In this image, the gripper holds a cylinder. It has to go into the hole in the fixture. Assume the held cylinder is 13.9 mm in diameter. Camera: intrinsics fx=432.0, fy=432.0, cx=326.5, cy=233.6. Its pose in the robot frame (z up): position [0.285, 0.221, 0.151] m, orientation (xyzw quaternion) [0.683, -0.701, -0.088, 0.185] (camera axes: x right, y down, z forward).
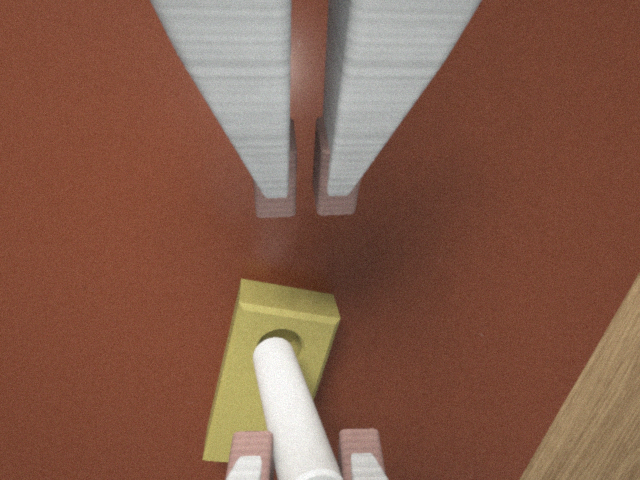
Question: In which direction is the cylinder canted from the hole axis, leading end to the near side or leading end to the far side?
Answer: Far side

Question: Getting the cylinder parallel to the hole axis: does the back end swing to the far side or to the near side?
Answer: Far side

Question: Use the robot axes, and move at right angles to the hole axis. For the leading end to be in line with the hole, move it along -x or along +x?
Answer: -x

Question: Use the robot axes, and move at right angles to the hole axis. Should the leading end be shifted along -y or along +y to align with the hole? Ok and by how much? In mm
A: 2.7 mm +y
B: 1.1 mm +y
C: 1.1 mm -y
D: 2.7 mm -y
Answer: D

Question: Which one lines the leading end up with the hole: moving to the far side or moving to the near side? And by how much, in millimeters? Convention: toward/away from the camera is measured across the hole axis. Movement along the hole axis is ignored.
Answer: 6.0 mm to the far side

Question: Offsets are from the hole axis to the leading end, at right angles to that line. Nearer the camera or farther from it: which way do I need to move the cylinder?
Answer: Farther from it.

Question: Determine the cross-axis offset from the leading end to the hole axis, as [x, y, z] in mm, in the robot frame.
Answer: [-6.0, -2.7, 0.0]

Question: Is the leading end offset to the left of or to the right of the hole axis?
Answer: Left

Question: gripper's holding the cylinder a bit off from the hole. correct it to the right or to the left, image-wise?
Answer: to the right

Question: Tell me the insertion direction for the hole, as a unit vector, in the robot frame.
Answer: [0.00, 0.00, -1.00]
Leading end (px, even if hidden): (273, 354)
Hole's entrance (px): (280, 349)
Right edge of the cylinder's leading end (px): (290, 352)
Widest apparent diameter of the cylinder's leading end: 37 px
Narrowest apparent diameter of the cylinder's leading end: 31 px
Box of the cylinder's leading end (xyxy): [255, 338, 290, 370]
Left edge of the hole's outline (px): (258, 351)
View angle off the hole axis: 37°
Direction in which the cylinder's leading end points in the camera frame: [-0.27, -0.26, 0.93]
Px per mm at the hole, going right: 2.7
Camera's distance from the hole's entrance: 16.5 cm
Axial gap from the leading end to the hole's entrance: 10.5 mm
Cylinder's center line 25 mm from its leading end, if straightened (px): (275, 410)
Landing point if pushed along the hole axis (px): (272, 336)
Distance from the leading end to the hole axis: 6.6 mm
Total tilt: 10°
